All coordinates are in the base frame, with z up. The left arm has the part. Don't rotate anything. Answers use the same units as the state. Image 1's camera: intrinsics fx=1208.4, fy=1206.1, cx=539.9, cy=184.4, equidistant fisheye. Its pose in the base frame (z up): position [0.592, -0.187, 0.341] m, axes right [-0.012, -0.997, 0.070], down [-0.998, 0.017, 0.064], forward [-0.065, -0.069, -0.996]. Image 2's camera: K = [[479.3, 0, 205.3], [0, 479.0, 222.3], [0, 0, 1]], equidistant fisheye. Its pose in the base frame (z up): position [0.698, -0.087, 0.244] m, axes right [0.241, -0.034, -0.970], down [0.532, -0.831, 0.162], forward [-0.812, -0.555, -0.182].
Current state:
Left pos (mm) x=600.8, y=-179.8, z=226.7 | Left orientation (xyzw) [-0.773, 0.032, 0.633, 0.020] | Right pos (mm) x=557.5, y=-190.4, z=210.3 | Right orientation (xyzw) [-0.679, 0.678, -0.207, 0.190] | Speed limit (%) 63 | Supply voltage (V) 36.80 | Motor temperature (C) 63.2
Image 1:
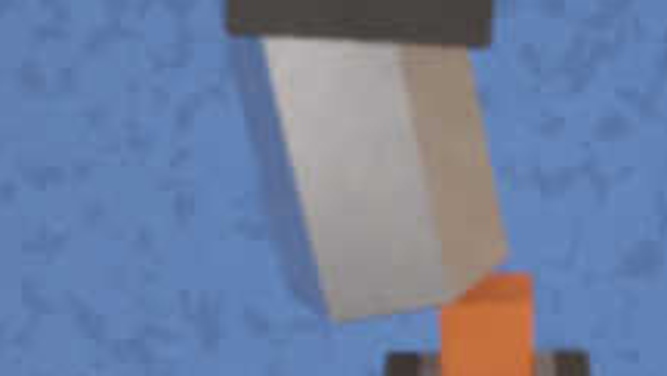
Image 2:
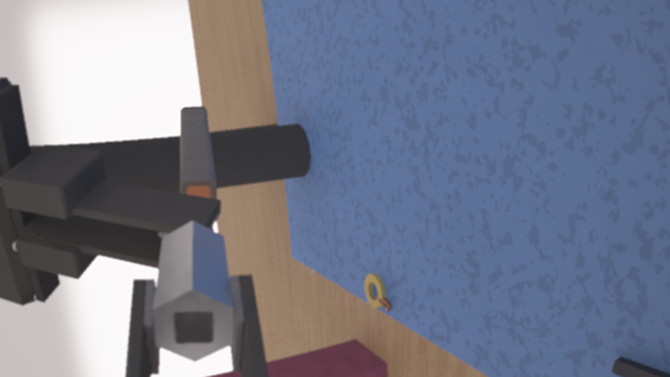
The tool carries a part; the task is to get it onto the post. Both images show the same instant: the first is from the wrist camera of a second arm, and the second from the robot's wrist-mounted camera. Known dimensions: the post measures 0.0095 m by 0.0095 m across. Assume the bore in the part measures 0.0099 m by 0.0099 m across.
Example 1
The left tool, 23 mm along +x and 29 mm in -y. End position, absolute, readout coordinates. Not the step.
x=623.8, y=-208.8, z=226.7
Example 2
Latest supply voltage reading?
36.80 V
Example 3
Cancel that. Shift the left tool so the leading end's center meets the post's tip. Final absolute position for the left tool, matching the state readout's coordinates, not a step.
x=599.3, y=-188.6, z=223.5
